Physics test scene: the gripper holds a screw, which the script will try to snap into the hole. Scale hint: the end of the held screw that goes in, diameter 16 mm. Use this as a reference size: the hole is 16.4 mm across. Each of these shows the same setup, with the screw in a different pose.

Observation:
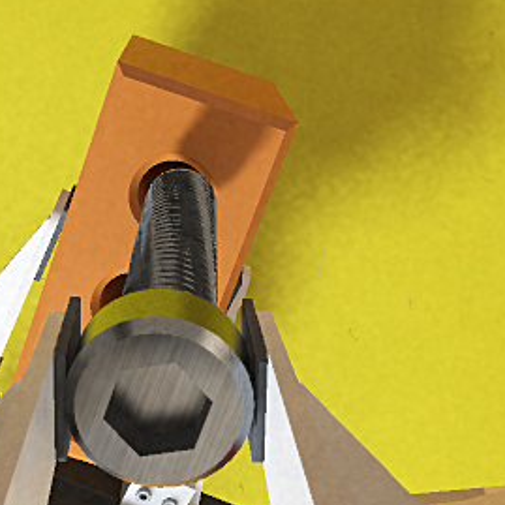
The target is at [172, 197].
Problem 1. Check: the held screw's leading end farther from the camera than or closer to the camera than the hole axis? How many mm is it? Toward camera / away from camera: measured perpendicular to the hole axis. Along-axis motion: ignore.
0.9 mm closer
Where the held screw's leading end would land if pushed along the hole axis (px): [181, 193]
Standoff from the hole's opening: 6.1 mm

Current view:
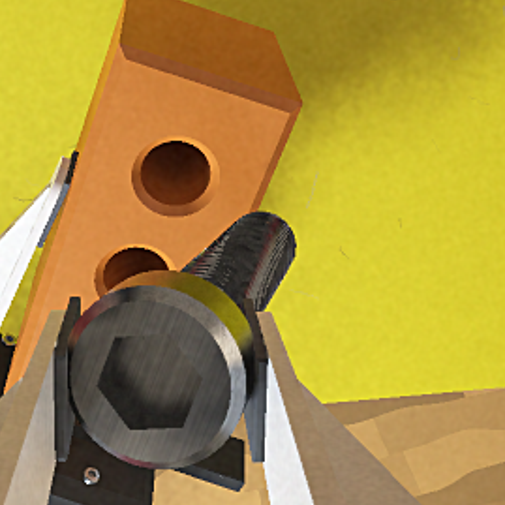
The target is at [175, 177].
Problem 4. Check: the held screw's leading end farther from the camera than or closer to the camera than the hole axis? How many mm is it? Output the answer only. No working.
14.0 mm farther
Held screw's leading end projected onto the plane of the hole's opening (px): [257, 222]
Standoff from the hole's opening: 11.0 mm

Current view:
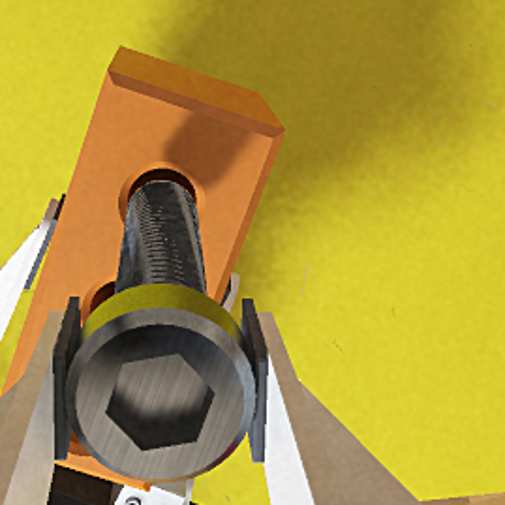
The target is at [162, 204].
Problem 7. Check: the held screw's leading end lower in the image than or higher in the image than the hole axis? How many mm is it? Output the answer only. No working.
0.0 mm
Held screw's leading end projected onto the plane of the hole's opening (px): [162, 204]
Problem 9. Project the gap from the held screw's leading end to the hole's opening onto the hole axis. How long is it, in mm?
Hard to tell from nearly end-on: about 0 to 18 mm. A side view would help.

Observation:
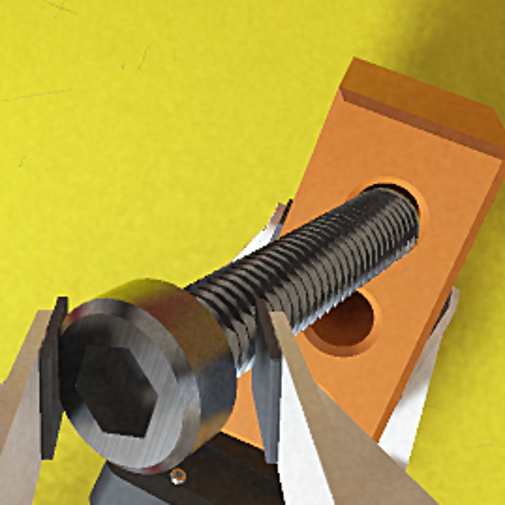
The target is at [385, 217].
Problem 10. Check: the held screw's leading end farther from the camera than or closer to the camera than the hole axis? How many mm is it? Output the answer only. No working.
6.9 mm closer
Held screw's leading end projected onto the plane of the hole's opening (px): [388, 190]
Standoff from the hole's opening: 28.1 mm

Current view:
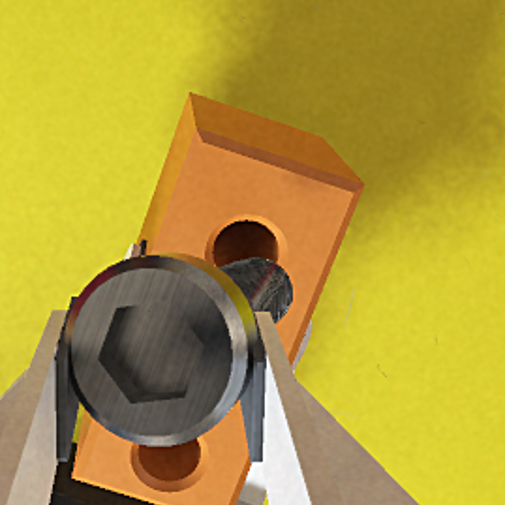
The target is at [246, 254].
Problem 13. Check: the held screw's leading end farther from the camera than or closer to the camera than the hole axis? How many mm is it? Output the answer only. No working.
2.8 mm farther
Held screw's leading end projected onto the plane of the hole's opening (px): [251, 264]
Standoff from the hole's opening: 19.3 mm

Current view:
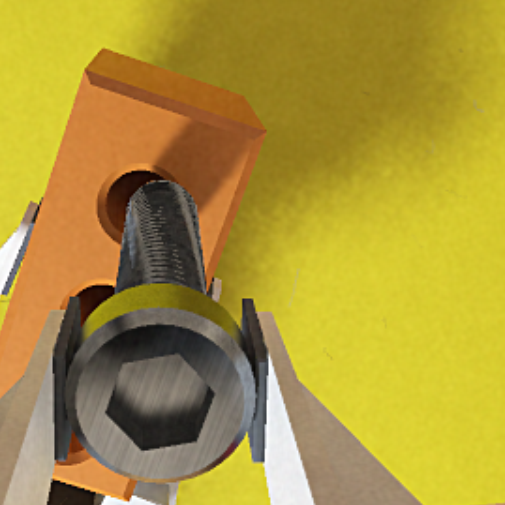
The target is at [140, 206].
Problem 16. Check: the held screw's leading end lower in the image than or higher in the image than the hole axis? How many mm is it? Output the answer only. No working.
0.5 mm lower
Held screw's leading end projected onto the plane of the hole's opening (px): [162, 209]
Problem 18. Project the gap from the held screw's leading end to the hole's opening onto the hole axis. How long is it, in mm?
Hard to tell from nearly end-on: about 0 to 13 mm. A side view would help.

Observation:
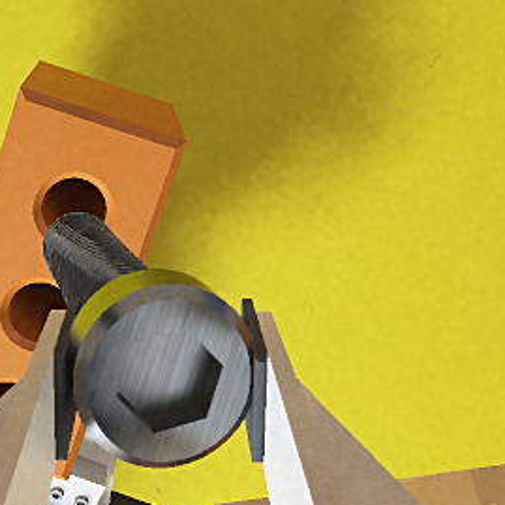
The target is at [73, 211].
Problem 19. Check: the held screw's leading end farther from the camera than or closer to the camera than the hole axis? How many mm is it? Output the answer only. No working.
1.2 mm farther
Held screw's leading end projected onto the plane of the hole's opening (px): [81, 216]
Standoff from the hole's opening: 24.1 mm

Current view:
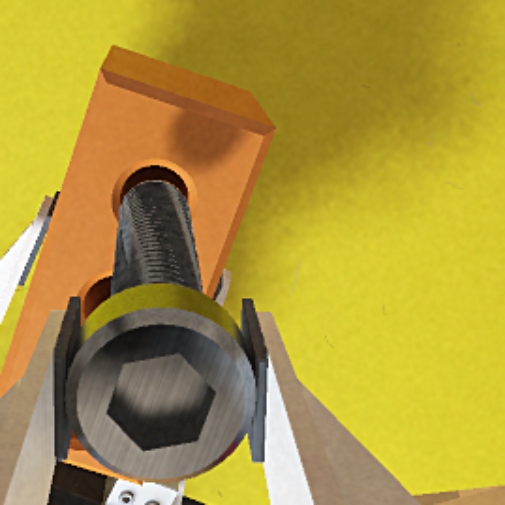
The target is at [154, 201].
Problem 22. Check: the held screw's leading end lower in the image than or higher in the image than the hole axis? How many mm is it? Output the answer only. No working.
0.1 mm higher
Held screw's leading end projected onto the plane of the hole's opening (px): [154, 200]
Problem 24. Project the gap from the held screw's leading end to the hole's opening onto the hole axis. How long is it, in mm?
Hard to tell from nearly end-on: about 0 to 21 mm. A side view would help.
